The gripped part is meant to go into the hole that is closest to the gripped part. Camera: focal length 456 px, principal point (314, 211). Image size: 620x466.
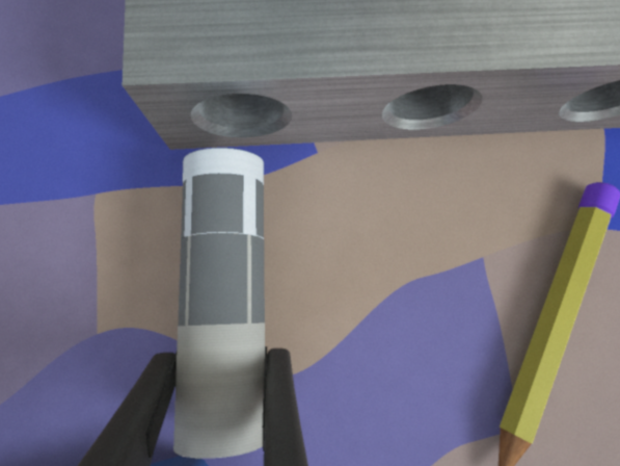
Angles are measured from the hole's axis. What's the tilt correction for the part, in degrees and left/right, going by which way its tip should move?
1.7° left

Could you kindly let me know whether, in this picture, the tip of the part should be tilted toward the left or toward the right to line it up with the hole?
The tip should be tilted toward the left.

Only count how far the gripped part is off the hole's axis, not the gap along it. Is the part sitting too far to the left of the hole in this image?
Yes

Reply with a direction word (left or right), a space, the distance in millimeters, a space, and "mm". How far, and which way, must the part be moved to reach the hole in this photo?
right 5.1 mm

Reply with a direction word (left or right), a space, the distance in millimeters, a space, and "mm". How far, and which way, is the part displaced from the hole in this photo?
left 5.1 mm

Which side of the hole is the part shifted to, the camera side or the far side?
The far side, 6.5 mm.
